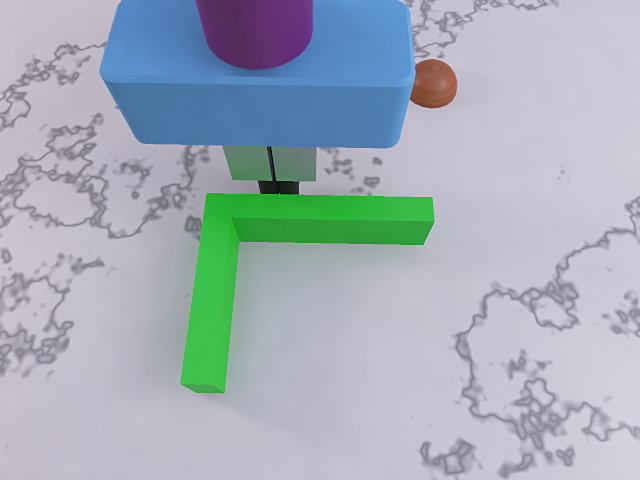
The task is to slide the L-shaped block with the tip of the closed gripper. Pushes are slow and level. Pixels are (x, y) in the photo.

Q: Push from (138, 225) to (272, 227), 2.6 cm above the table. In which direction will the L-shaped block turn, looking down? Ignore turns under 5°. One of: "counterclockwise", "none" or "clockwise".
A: clockwise
